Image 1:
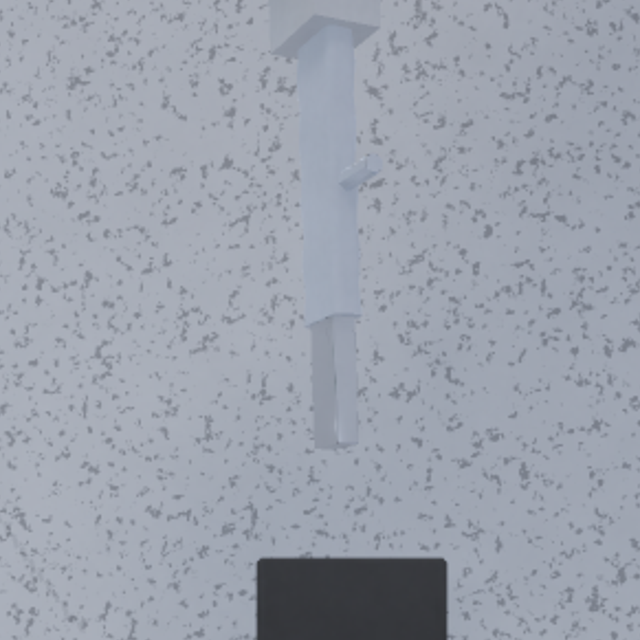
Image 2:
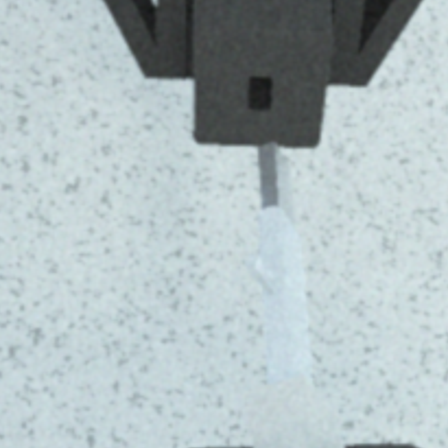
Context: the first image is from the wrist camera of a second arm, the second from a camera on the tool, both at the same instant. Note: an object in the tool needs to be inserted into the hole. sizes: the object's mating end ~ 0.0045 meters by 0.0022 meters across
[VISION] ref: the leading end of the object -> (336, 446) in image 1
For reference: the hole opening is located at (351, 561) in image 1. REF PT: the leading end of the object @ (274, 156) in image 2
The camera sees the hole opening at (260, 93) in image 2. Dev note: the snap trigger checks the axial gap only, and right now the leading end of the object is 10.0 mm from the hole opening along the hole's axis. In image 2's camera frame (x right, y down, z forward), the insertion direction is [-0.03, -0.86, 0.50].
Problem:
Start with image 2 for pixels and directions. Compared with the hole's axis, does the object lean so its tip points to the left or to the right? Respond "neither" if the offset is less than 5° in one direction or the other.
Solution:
neither
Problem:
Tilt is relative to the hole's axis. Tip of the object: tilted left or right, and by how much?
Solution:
Left by 2°
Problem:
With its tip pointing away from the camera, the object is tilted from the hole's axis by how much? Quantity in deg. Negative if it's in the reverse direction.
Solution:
1
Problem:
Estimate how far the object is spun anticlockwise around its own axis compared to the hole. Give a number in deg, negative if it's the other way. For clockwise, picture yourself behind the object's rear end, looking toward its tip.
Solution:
28
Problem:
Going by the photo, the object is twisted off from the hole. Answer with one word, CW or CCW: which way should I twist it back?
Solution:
CW
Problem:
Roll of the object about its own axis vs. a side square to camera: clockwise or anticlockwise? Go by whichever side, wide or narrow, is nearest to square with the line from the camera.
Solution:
anticlockwise
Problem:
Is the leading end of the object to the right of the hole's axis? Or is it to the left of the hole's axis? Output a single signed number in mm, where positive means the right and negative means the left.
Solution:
1.4
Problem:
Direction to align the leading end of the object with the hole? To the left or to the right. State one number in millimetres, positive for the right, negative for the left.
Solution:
-1.4
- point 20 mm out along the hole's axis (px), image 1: (352, 331)
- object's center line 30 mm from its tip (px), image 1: (325, 93)
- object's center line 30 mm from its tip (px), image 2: (289, 370)
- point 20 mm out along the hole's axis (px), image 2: (263, 223)
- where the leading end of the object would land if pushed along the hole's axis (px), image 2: (272, 93)
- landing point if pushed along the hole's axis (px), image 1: (336, 561)
